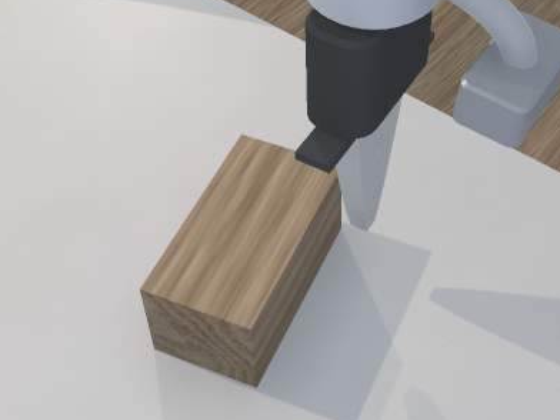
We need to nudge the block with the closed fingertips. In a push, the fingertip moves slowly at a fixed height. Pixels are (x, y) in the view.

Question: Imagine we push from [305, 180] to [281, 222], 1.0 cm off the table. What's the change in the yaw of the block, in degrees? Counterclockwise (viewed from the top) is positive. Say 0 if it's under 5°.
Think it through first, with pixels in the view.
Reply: In the view, it goes mostly down.
The center of mass is at [248, 256]. Projected to the push's height, it's at [250, 275].
The push's line passes through the center of mass.
Pushing down, through the center of mass, slides it with almost no turn.
Answer: 0
